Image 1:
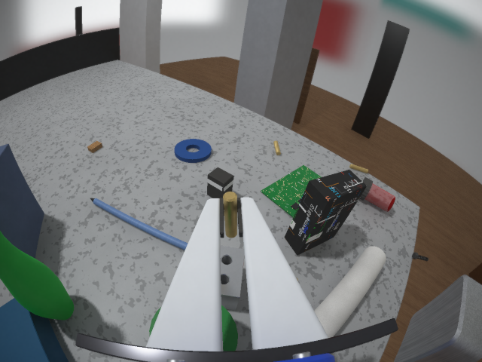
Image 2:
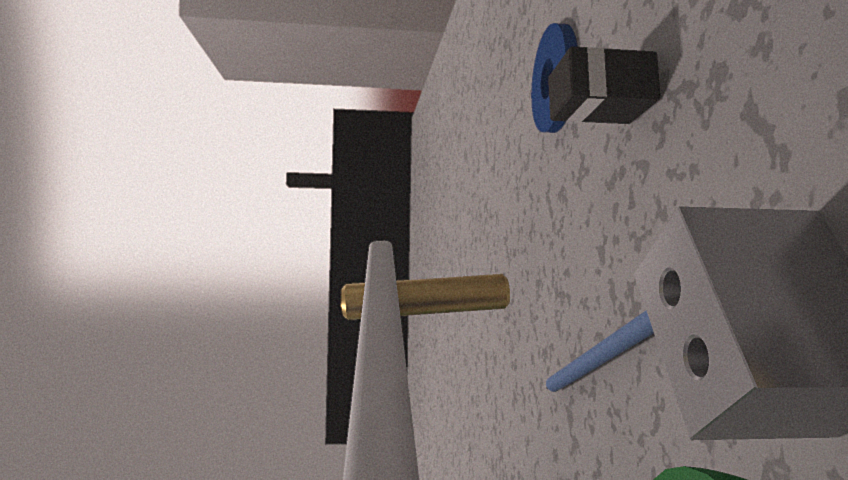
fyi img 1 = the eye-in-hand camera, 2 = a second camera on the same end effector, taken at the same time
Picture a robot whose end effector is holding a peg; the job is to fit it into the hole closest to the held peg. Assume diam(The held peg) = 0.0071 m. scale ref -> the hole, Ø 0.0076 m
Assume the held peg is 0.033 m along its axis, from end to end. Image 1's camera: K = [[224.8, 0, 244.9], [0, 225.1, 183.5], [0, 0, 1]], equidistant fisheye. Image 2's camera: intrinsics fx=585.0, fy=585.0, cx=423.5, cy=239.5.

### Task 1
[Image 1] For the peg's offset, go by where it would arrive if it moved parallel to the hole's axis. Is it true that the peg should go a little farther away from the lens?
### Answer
Yes
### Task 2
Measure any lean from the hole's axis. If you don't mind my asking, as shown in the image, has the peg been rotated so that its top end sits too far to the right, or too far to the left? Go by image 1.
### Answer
Its top end sits 6.4° too far to the left.
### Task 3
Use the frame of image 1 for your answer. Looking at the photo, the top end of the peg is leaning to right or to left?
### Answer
left
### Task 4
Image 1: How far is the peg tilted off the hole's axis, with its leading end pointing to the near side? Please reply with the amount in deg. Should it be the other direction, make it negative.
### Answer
-1.2
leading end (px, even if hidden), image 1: (231, 233)
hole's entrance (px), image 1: (226, 259)
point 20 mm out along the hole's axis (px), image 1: (229, 245)
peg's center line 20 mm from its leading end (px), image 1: (230, 212)
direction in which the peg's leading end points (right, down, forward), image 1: [-0.03, 0.74, 0.67]
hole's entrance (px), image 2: (669, 288)
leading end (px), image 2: (507, 290)
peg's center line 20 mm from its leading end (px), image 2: (408, 297)
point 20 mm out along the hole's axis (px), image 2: (577, 286)
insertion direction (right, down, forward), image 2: [0.99, 0.02, 0.11]
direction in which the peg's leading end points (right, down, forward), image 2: [1.00, -0.06, 0.04]
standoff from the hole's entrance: 35.1 mm
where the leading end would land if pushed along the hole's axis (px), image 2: (672, 292)
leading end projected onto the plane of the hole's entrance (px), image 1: (227, 261)
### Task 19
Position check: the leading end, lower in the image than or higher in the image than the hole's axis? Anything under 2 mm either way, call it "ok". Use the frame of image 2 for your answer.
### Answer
ok
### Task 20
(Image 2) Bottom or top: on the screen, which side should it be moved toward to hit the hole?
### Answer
top
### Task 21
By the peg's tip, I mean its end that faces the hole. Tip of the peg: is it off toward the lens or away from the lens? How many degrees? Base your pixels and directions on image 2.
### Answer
Toward the lens, 4.6°
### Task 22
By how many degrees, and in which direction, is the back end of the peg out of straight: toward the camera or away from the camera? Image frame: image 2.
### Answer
4.6°, away from the camera
